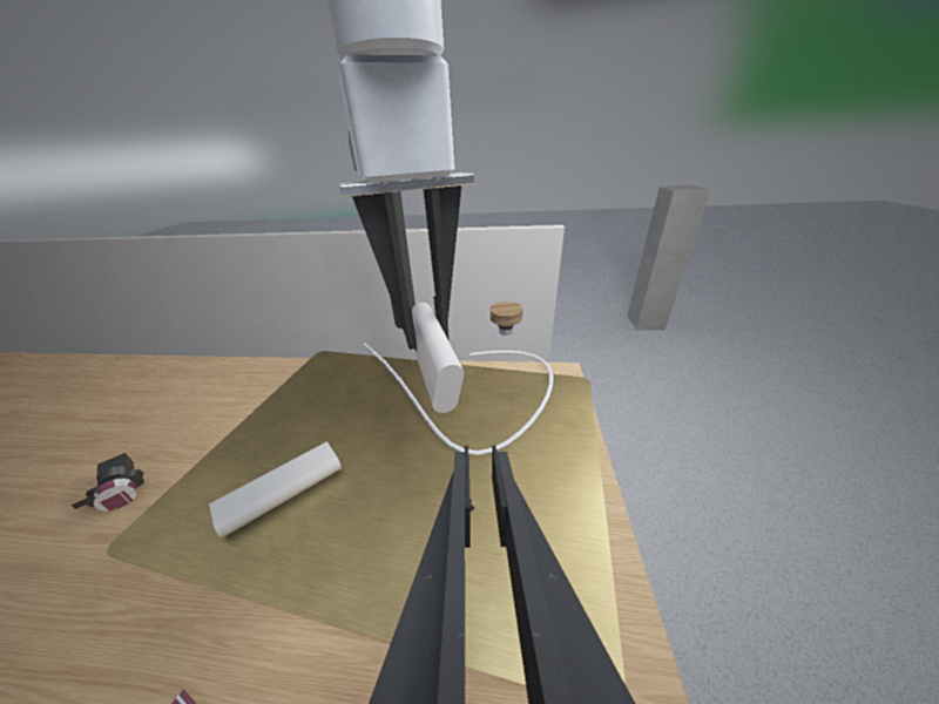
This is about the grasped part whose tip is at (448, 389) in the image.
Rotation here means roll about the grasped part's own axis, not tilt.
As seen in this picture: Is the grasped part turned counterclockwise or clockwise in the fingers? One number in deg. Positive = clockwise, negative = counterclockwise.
15
